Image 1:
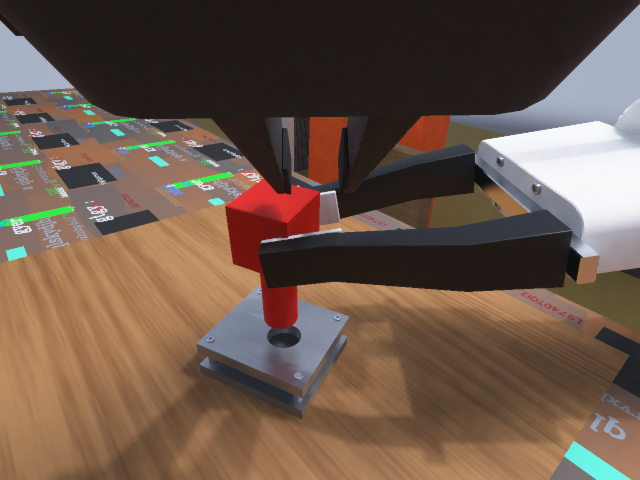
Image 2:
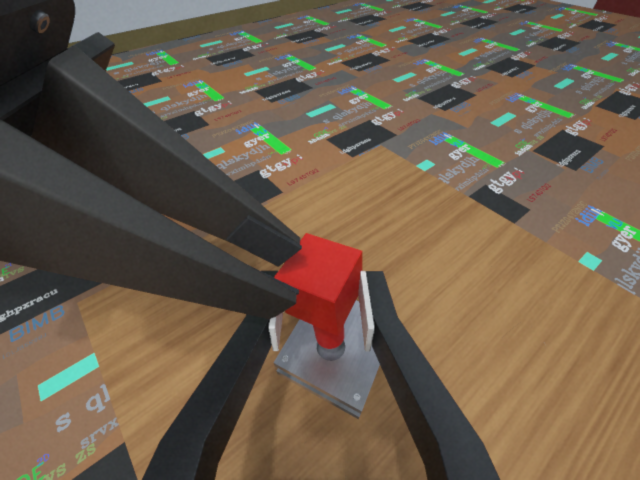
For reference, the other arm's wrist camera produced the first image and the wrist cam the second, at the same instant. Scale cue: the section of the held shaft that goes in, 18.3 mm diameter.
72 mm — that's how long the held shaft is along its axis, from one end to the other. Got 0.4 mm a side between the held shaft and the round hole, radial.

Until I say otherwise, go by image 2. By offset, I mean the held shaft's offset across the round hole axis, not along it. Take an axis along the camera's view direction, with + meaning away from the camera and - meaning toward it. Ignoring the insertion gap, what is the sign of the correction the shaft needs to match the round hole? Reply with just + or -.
-
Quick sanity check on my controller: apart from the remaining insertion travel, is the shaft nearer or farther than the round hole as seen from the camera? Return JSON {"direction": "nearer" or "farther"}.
{"direction": "farther"}
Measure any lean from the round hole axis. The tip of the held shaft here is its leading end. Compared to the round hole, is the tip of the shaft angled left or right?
Right.
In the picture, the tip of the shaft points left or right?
right
